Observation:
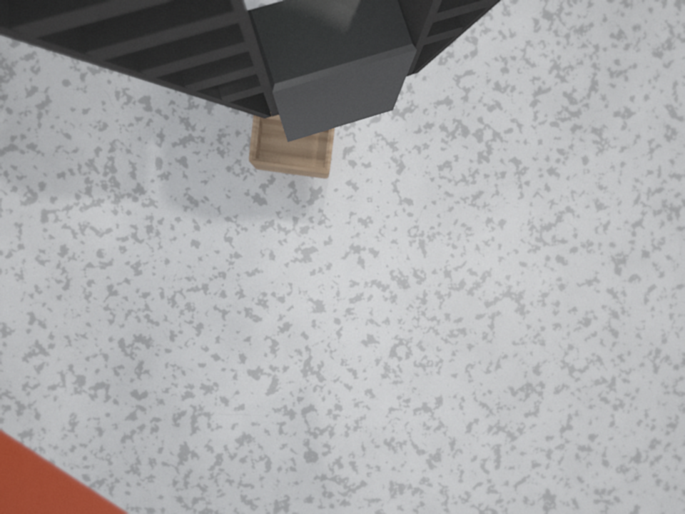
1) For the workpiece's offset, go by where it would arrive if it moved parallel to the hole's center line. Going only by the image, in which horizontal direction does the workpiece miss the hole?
Rightward
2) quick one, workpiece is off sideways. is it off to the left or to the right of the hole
to the right
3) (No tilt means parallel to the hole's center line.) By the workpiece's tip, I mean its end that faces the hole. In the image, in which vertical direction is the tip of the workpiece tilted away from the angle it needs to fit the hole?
Down
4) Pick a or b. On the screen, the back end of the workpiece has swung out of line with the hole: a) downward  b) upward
b
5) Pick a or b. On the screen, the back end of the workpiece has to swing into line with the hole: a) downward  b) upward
a
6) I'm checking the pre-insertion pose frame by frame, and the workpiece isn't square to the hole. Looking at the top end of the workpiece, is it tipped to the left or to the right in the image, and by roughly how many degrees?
To the left, about 2°
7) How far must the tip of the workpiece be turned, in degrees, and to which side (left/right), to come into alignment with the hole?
2 degrees, left
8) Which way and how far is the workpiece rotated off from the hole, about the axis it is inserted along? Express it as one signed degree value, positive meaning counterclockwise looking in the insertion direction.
+25°
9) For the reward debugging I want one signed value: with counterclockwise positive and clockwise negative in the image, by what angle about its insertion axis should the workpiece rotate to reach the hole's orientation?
-25°
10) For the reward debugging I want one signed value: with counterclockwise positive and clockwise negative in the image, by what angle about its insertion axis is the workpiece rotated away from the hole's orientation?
25°
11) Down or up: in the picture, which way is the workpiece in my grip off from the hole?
down
